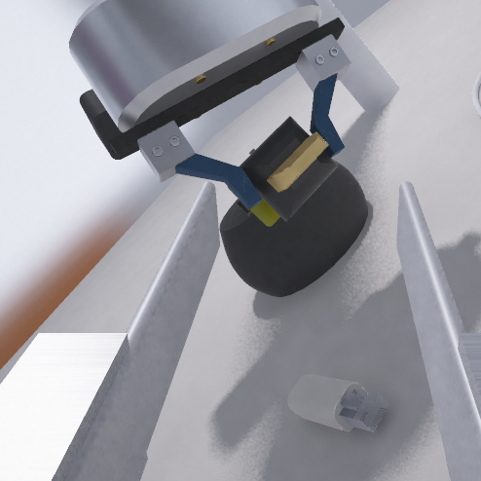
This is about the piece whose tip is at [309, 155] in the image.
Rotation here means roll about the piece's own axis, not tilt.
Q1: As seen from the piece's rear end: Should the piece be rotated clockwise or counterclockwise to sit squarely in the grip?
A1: Counterclockwise

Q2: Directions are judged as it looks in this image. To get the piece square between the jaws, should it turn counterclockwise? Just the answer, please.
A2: No

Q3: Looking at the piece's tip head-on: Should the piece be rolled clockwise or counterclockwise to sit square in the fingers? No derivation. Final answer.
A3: Clockwise

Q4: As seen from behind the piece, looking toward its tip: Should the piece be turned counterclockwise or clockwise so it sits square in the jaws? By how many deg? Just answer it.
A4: 14° counterclockwise
